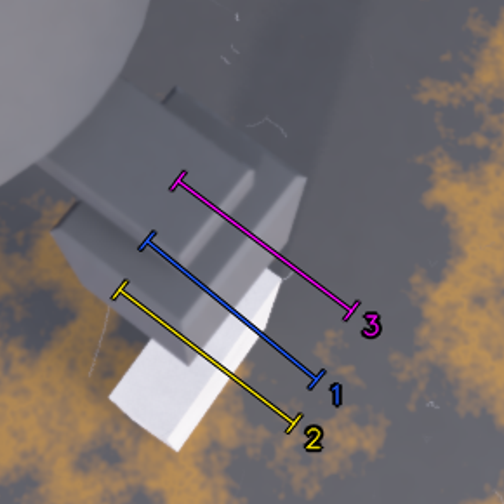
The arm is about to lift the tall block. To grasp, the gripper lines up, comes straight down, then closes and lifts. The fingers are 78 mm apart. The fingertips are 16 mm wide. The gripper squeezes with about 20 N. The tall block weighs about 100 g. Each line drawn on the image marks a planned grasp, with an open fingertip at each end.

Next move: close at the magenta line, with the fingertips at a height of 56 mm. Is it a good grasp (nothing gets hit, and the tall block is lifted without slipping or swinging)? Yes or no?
No
